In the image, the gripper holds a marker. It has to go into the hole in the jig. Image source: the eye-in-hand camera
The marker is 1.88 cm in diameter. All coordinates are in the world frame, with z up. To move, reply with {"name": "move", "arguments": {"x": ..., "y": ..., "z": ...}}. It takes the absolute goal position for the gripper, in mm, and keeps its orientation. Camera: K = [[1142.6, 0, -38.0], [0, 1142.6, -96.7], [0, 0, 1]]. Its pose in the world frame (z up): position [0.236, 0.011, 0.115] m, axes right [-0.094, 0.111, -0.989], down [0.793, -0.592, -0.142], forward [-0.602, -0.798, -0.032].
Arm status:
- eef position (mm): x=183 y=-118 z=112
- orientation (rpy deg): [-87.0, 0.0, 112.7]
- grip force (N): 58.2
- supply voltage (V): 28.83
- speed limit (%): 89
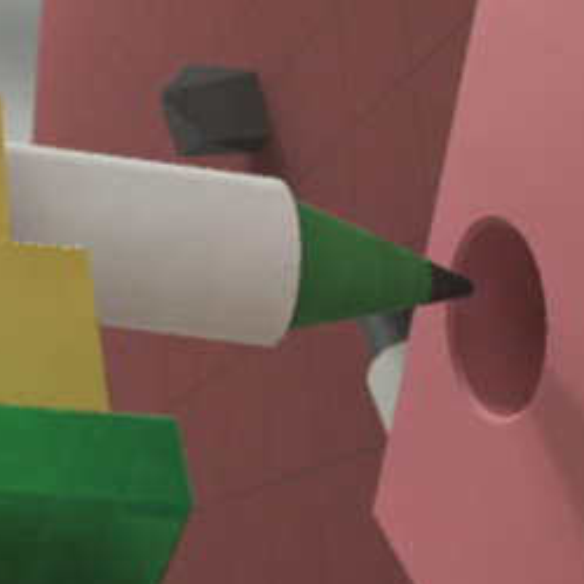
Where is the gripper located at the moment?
x=183 y=-118 z=112
